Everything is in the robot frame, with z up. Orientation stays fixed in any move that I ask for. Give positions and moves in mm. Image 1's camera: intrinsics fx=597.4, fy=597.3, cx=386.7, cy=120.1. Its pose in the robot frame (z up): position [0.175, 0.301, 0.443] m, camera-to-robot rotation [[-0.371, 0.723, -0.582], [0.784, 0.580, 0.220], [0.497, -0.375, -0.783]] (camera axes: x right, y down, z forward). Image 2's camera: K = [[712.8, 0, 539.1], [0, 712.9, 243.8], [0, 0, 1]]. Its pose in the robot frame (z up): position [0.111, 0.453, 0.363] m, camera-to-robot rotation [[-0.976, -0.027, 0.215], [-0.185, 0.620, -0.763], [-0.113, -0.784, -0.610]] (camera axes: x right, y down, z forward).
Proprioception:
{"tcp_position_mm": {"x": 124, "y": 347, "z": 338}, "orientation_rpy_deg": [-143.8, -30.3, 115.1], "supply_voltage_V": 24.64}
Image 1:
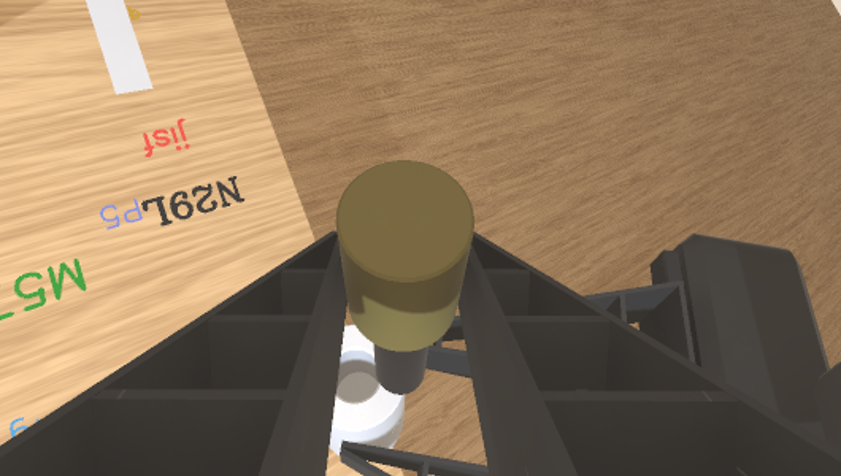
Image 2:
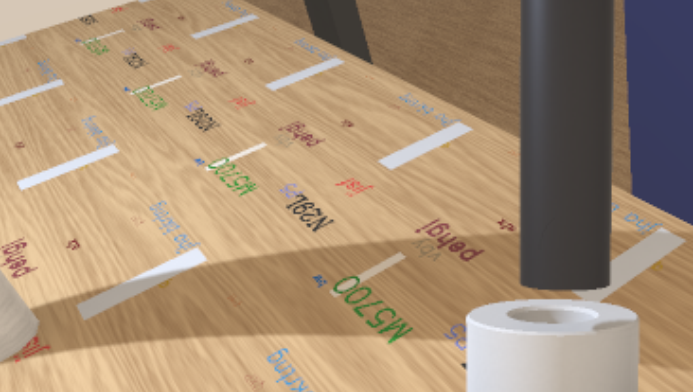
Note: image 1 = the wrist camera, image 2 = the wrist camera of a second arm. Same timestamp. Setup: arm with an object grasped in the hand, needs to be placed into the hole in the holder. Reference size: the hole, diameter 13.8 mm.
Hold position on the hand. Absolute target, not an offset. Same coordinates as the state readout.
{"x": 124, "y": 347, "z": 338}

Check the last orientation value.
[-143.8, -30.3, 115.1]
